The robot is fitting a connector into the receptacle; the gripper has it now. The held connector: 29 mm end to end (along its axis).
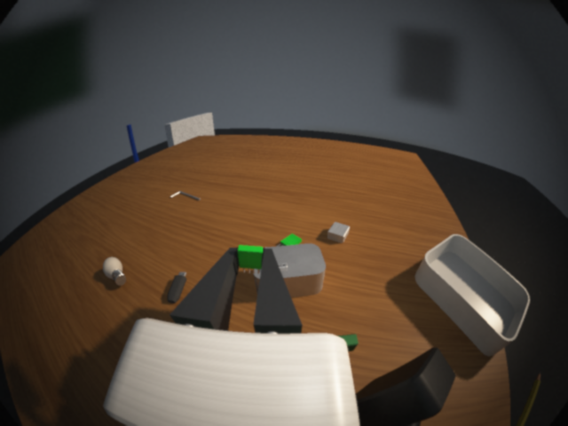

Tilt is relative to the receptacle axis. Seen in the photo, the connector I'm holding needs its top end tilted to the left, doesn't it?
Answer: Yes

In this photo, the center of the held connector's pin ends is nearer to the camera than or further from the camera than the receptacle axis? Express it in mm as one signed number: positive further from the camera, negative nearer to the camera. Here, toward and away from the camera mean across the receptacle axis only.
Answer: -15.6

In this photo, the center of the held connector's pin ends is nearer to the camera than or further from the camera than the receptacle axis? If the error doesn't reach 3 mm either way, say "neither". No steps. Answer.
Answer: Nearer

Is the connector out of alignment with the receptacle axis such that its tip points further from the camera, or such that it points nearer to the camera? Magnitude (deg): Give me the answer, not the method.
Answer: Further, 11 deg

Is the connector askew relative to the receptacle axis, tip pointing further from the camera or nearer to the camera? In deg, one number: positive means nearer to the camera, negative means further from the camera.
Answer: -11

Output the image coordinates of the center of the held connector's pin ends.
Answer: (251, 272)

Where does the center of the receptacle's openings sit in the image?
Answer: (277, 265)

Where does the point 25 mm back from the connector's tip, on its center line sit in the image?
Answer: (250, 252)

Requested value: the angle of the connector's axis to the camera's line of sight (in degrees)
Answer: 31 deg

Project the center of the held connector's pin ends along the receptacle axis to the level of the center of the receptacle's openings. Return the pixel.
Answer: (253, 283)
